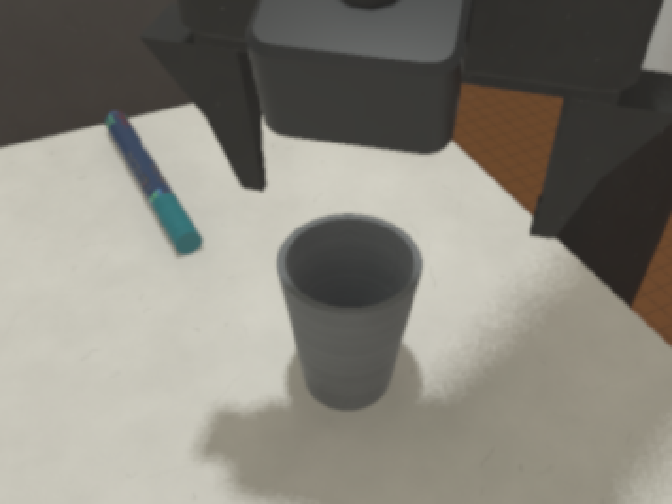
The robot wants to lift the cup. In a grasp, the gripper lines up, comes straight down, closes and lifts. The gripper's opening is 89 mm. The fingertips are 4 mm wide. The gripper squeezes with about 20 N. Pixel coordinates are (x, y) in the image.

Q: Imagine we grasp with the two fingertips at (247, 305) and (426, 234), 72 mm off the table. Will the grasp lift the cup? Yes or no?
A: Yes
